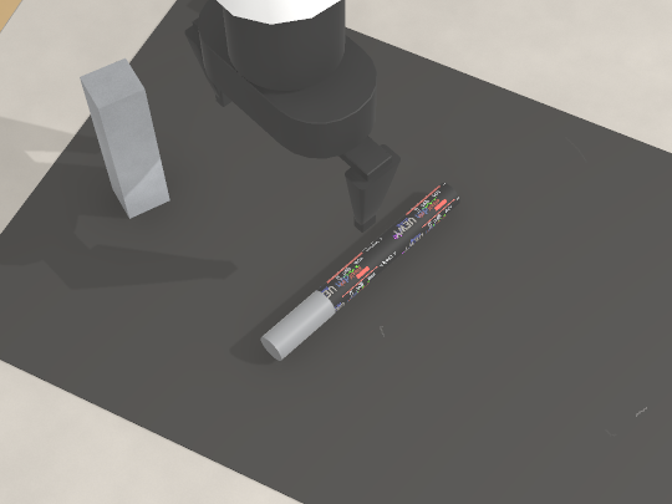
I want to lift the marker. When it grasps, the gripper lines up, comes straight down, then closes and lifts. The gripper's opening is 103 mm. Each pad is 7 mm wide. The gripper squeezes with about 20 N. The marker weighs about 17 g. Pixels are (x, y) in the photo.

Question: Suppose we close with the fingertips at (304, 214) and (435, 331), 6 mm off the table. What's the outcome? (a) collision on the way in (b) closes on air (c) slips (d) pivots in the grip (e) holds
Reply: e
